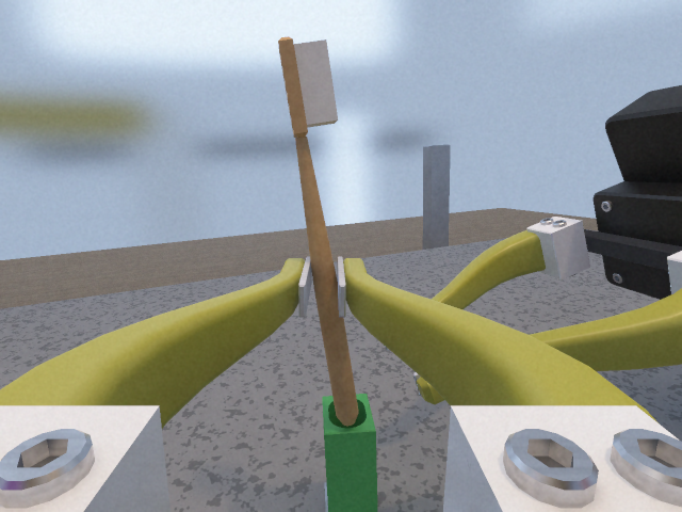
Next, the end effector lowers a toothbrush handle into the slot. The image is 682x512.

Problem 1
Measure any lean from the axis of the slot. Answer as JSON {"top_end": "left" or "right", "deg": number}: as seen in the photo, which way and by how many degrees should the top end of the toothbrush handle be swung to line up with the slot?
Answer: {"top_end": "right", "deg": 6.3}

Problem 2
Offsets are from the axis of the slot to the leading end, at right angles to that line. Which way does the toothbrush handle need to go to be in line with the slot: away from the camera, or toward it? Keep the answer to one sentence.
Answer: It needs to go away from the camera.

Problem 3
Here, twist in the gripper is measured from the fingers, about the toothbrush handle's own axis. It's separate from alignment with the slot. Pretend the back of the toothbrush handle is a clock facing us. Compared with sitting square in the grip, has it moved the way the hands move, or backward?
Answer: It has moved backward, 5.9°.

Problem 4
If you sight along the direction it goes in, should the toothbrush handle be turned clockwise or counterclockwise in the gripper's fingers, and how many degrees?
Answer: Clockwise, 5.9 degrees
